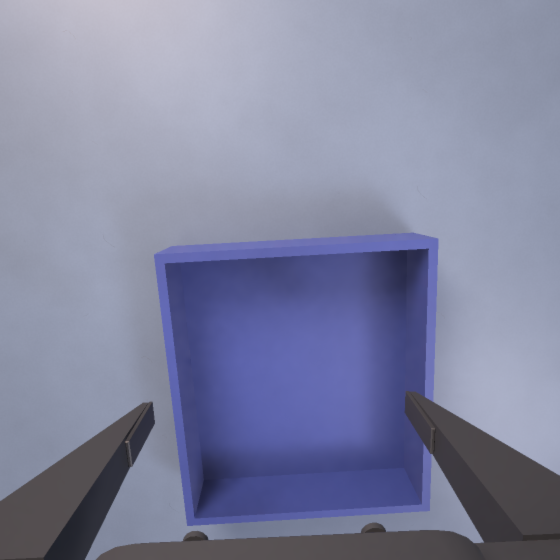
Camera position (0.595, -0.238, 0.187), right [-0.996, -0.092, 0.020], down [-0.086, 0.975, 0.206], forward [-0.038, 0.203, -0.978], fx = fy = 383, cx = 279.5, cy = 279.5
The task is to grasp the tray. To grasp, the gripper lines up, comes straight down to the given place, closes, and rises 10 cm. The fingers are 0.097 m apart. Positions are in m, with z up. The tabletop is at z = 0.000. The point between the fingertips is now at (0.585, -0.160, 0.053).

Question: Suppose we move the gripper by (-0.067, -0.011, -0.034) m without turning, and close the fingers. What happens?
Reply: It's held firmly, and lifts cleanly.

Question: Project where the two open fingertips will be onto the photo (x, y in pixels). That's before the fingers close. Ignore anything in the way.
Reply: (318, 362) and (522, 354)

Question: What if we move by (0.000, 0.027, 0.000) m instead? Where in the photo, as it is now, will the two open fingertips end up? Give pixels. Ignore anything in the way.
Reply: (152, 473) and (394, 462)

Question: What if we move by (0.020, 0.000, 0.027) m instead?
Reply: (62, 453) and (370, 440)

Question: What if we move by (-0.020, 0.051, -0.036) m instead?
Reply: (213, 467) and (404, 458)

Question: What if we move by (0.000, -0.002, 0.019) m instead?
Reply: (137, 435) and (424, 423)

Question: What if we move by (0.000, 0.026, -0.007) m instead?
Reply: (157, 460) and (389, 450)

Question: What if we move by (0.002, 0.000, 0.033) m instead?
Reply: (114, 470) and (433, 456)
